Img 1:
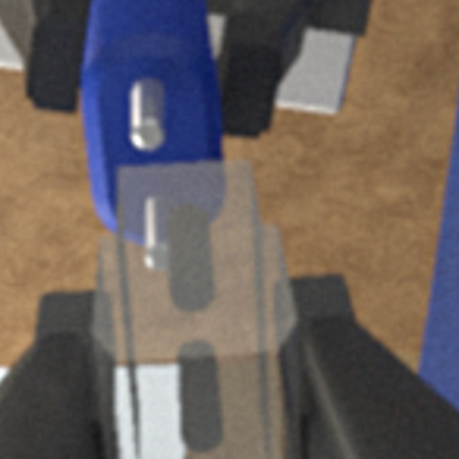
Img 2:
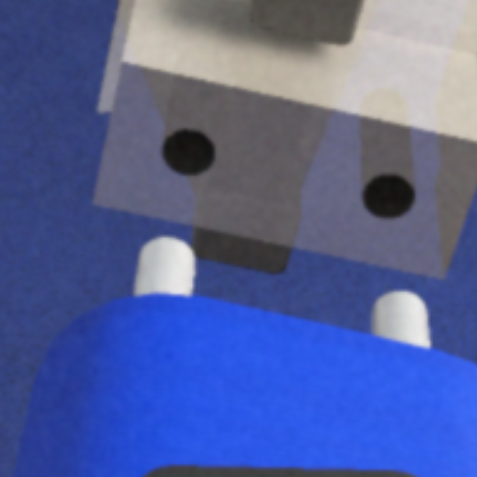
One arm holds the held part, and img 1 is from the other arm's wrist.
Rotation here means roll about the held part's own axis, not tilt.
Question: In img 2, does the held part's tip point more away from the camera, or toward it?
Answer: Away

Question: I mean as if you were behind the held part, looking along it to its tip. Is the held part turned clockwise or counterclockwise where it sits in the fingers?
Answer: Clockwise

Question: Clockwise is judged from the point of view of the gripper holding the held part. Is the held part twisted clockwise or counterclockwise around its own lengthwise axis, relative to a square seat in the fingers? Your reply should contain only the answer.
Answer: Clockwise

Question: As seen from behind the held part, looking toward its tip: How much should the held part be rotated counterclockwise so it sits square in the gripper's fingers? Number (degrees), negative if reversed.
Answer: +14
